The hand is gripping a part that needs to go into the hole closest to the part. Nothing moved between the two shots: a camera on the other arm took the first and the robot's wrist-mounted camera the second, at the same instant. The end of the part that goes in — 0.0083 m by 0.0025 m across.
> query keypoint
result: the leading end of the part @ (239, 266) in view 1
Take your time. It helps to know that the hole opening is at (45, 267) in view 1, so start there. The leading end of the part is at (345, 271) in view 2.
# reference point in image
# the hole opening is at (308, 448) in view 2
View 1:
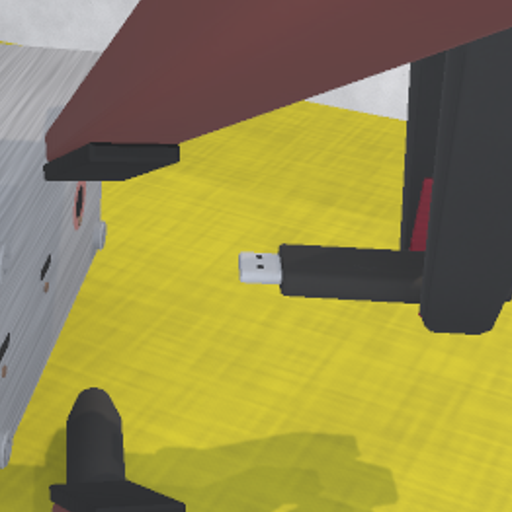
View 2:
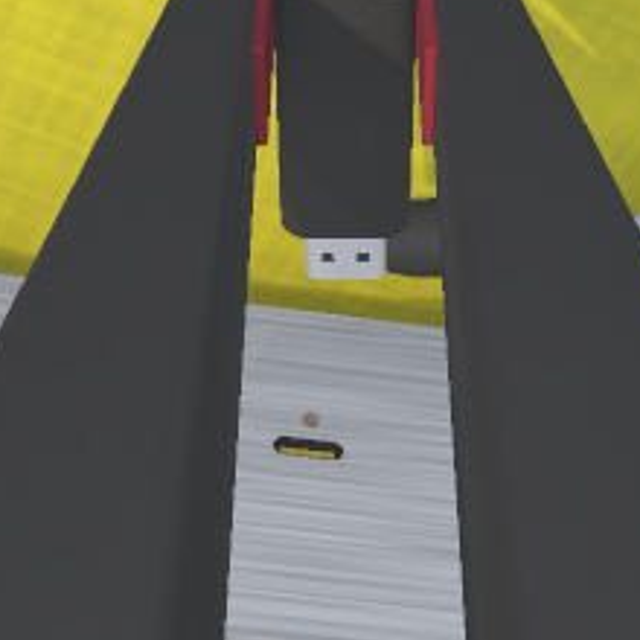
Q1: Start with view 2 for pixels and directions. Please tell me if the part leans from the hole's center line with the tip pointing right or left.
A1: right
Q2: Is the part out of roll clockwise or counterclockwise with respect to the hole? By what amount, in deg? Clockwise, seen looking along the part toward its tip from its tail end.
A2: counterclockwise, 2°
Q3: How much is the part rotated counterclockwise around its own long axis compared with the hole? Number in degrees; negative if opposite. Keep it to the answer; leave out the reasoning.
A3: 2
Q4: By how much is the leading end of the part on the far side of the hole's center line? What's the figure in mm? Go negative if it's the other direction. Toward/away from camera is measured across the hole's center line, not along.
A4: -4.6
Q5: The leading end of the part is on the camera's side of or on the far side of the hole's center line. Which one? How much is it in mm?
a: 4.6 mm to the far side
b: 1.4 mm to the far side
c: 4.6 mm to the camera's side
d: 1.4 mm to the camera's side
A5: c
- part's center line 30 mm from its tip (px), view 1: (416, 276)
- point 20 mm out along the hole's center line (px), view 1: (154, 280)
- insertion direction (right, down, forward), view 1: [-0.97, -0.13, 0.22]
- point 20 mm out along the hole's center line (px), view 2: (330, 334)
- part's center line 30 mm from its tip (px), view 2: (345, 39)
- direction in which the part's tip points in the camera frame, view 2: [0.00, 0.82, 0.57]
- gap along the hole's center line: 34.7 mm
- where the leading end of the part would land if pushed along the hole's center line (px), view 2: (303, 480)
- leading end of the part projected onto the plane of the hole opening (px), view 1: (46, 244)
